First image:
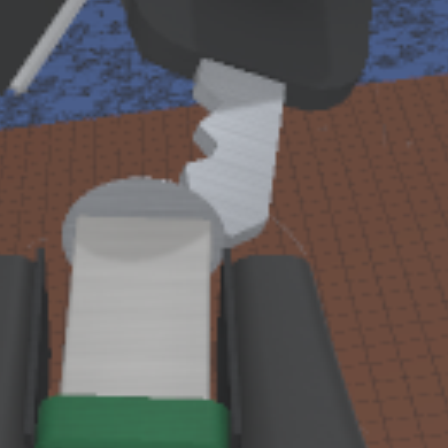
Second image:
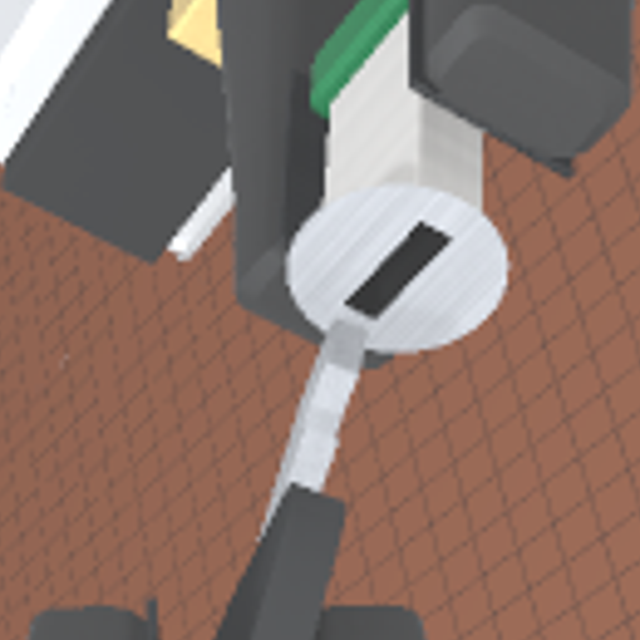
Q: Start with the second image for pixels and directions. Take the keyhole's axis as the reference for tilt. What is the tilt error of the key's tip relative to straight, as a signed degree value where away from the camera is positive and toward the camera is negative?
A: -2°
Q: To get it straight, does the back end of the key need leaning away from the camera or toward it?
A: Toward the camera
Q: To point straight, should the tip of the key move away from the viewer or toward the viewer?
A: away
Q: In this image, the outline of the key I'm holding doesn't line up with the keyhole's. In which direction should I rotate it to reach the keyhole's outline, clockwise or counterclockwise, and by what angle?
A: Clockwise, 16°.
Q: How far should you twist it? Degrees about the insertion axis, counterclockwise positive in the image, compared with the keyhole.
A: -16
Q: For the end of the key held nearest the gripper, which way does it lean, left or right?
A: left
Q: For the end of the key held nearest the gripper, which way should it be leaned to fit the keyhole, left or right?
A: right
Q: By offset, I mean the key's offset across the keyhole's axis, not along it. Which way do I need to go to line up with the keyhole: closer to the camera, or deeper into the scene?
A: Closer to the camera.
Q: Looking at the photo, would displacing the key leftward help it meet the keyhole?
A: No
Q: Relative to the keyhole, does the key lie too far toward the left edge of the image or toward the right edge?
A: It lies too far toward the left edge.
